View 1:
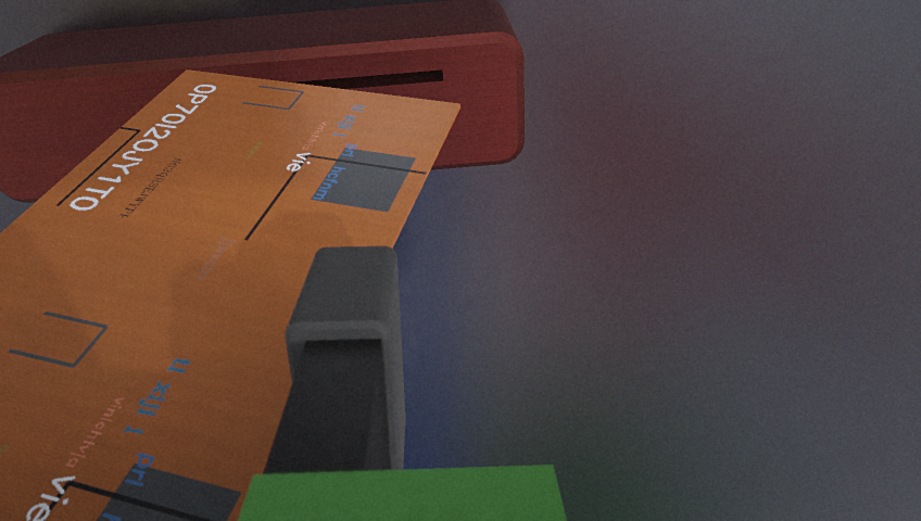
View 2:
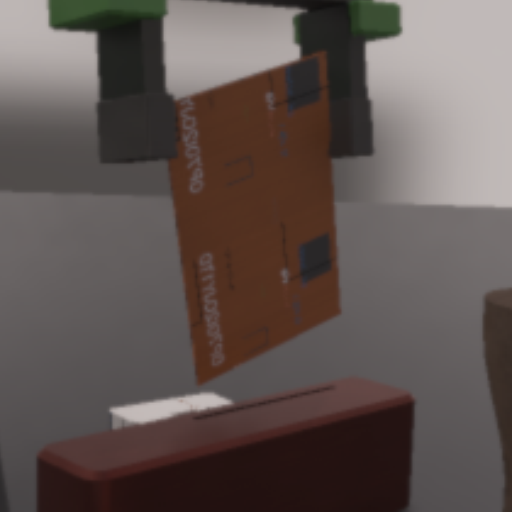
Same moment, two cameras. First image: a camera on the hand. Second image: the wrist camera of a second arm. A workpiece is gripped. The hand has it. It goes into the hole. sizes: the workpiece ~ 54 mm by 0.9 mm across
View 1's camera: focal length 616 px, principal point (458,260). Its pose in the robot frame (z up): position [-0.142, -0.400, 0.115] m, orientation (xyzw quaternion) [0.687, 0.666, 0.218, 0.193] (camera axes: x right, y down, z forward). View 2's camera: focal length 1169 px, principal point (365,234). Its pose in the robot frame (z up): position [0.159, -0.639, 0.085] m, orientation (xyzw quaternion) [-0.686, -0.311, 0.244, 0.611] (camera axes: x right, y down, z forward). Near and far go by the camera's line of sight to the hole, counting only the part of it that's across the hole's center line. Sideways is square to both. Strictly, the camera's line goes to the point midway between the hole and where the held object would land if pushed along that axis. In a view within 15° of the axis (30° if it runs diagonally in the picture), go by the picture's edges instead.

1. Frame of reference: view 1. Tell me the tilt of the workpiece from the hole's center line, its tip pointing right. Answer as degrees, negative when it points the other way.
9
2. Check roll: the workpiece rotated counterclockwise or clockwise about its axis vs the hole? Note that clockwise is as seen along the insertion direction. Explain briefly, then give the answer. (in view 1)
Across its tip, its midline runs from (194,72) to (452,104)
Matched to the hole, that would run from (197,80) to (452,95)
So it's rolled about 4° clockwise
So: Clockwise
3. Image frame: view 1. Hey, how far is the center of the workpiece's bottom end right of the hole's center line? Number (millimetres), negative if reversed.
1.5
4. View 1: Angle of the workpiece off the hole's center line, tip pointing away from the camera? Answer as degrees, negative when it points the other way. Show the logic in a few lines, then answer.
Tip at (317,87)
50 mm back along its center line: (158,284)
If it were straight, that would be at (254,226)
The difference has a component of 106.5 px away from the camera
At about 6.52 px/mm, that's 106.5 / 6.52 = 16.3 mm
Its rear end leans asin(16.3 / 50) = 19° that way, so its tip points towards the camera
So: -19
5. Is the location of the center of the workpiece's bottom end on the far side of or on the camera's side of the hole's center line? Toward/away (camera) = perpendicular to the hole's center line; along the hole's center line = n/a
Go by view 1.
Camera's side
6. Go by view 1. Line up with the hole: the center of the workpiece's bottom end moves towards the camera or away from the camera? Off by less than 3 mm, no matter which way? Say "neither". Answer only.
Away
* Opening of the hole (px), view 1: (309,86)
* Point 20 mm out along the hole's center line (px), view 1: (291,122)
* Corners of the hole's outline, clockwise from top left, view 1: (174,91), (442,69), (443,81), (178,102)
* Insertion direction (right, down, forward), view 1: [-0.04, -0.56, 0.83]
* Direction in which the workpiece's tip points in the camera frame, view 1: [0.26, -0.69, 0.67]
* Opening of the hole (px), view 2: (267,402)
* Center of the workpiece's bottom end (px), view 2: (272,348)
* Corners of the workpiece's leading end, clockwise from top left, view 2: (200,383), (335,314), (337,316), (202,384)
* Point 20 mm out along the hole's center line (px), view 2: (270,335)
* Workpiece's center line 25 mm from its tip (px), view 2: (265,276)
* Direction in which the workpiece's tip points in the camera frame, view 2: [0.04, 0.88, 0.47]
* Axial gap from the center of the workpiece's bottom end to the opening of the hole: 14.7 mm
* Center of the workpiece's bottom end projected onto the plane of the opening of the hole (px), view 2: (270,396)
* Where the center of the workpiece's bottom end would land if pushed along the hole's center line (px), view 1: (328,64)
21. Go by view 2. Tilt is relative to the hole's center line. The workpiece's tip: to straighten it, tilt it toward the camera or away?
Toward, by 20°.
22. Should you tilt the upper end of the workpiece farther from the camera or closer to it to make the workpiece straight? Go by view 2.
farther
